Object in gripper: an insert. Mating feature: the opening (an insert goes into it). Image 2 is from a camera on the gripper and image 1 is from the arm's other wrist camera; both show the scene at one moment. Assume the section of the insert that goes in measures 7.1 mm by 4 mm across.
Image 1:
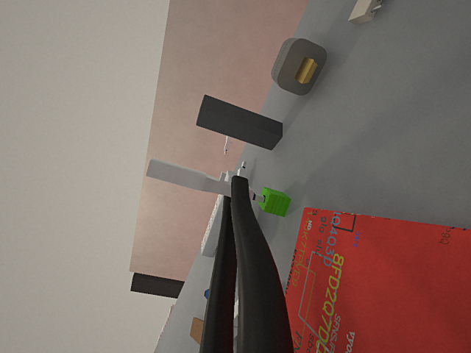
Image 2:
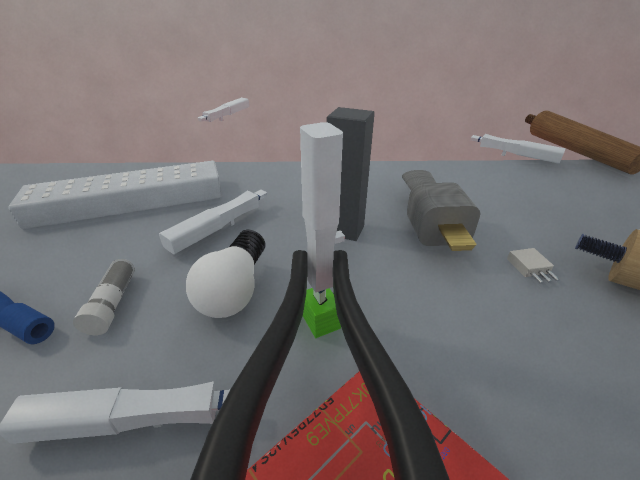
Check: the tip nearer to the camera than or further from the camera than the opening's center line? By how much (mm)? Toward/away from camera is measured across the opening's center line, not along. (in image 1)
0 mm
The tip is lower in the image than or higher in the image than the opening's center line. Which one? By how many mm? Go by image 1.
0 mm
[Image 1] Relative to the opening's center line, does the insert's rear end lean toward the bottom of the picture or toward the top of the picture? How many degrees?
0°
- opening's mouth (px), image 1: (263, 198)
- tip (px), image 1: (263, 198)
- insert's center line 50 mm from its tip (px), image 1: (195, 179)
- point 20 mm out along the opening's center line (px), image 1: (237, 191)
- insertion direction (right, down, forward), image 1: [0.94, 0.28, 0.21]
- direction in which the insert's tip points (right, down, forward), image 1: [0.94, 0.28, 0.21]
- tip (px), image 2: (320, 298)
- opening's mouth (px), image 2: (320, 298)
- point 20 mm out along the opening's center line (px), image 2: (321, 265)
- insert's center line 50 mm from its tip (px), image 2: (320, 206)
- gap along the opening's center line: 0 mm
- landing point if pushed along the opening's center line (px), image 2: (320, 298)
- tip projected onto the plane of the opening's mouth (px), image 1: (263, 199)
